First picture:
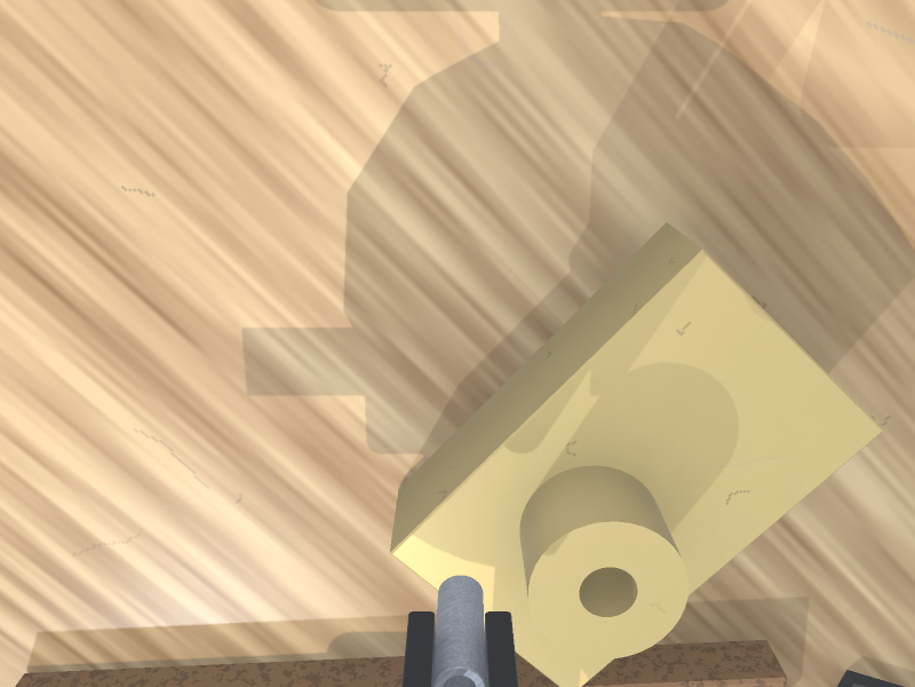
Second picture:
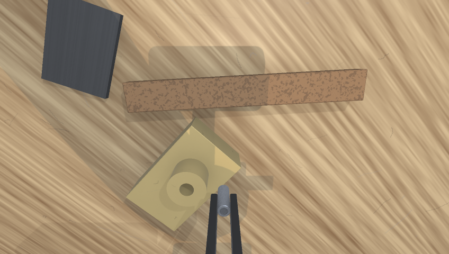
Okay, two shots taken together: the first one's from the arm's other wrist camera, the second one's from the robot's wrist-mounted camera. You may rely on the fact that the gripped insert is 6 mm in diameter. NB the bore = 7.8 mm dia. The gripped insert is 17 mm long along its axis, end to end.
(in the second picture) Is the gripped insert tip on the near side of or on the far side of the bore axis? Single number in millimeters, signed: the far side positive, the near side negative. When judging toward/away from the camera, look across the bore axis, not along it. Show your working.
The second picture: tip at [223, 189], bore at [186, 189]
The first picture: tip at [460, 594], bore at [608, 592]
Let g be the gap along the axis, d the offset away from the second picture's camera, and s the offset to the right in the second picture
s ≈ 19.4 mm
In the second picture it looks -4.6 mm out along the axis: 0.57 g + 0.81 d - 0.12 s = -4.6
In the first picture it looks -4.4 mm out along the axis: 0.59 g - 0.73 d - 0.35 s = -4.4
Solving: g = 0.3 mm, d = -3.0 mm
Final answer: -3.0
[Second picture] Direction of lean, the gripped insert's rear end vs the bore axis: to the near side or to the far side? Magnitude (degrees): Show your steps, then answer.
If it were straight, the gripped insert would be seen about 34° from end-on
It's seen about 32° from end-on
Its rear end leans 34 - 32 = 2° to the near side, so its tip points to the far side
Final answer: 2° to the near side
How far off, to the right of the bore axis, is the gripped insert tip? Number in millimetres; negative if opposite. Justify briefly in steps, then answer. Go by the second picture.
Tip at [223, 189], bore at [186, 189]
Gap along the axis ≈ 0.2 mm
Pushed straight in, it lands at [223, 189]
Its miss has a component of 36.5 px right
Scale that way ≈ 1.88 px/mm
Offset = 36.5 / 1.88 = 19.4 mm
Final answer: 19.4
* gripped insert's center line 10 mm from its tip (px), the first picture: [460, 644]
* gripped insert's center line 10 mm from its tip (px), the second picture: [223, 201]
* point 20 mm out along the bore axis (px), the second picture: [179, 215]
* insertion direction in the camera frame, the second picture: [0.00, -0.29, 0.96]
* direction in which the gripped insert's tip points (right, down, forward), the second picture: [-0.01, -0.27, 0.96]
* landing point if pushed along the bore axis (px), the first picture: [460, 593]
